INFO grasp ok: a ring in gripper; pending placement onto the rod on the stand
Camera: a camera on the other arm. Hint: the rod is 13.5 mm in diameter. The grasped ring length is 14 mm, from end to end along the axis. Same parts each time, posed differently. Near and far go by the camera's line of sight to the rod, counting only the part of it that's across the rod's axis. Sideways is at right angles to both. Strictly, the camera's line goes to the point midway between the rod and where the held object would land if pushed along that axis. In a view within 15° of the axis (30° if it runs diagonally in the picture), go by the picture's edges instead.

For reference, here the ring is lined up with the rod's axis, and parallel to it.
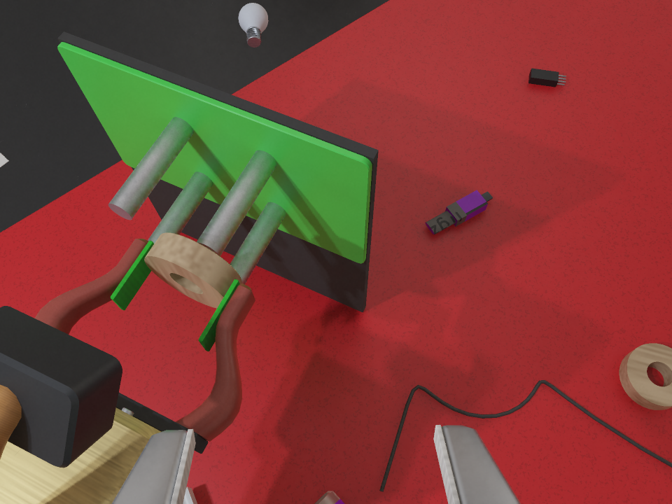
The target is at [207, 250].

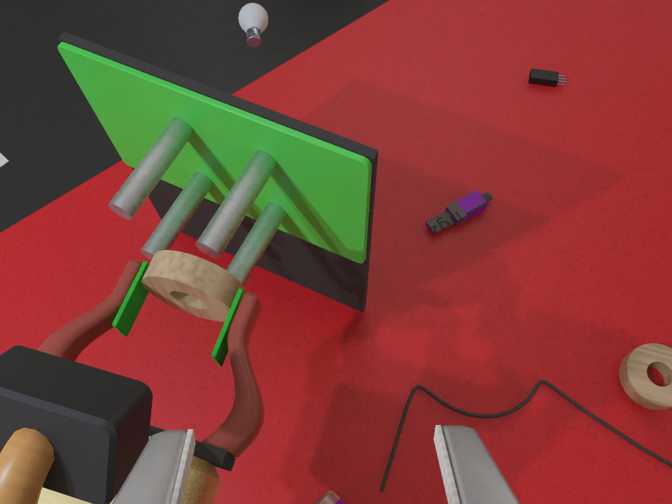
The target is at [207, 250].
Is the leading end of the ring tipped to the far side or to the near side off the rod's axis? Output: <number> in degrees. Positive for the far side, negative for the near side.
3.5
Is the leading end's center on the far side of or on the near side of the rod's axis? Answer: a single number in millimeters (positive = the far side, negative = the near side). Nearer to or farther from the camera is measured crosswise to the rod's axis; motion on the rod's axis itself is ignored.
-6
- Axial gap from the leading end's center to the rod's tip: 14 mm

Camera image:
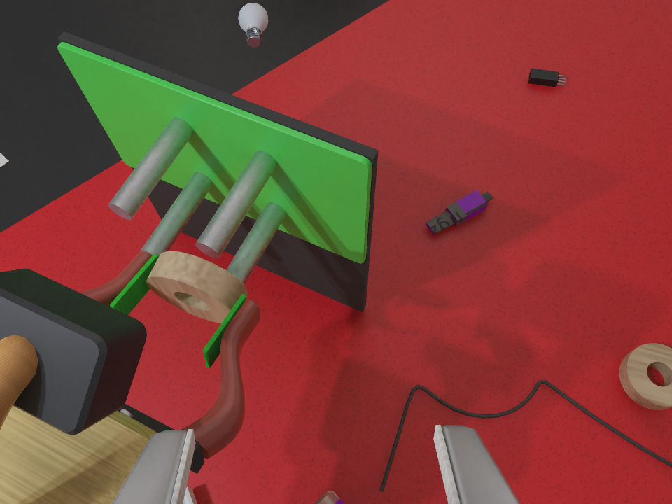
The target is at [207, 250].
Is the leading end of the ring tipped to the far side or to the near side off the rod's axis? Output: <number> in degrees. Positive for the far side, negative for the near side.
3.2
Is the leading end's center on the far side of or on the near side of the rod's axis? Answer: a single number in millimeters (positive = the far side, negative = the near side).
-4
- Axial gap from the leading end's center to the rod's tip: 13 mm

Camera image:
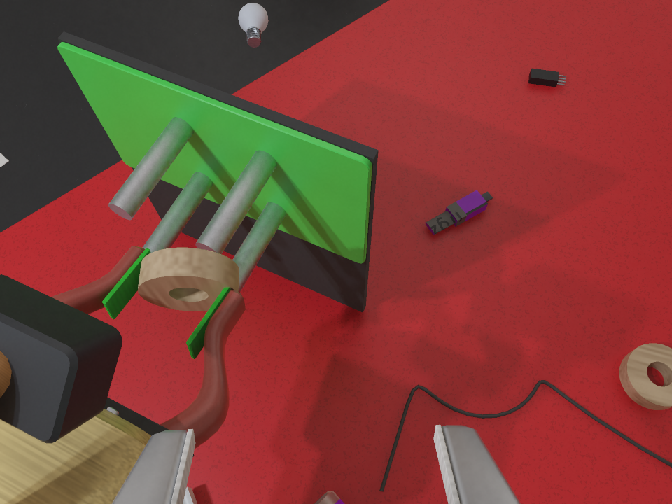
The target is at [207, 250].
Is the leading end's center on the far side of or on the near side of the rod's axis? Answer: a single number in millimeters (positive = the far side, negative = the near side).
-4
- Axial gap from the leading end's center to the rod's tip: 13 mm

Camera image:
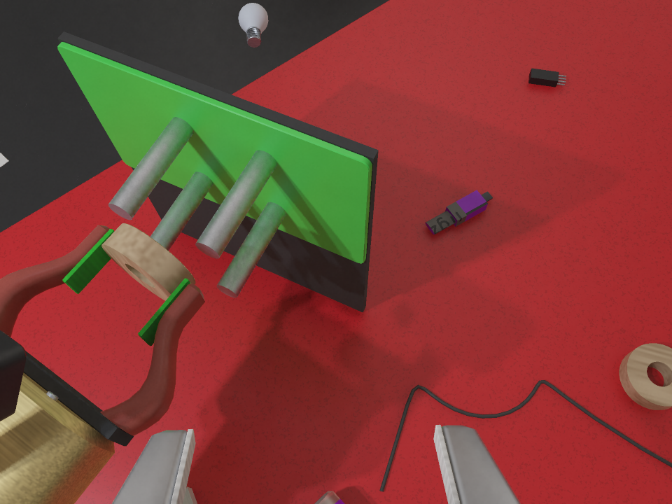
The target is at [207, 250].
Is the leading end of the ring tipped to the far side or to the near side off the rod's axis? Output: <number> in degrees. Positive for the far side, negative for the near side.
-3.9
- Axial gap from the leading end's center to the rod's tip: 12 mm
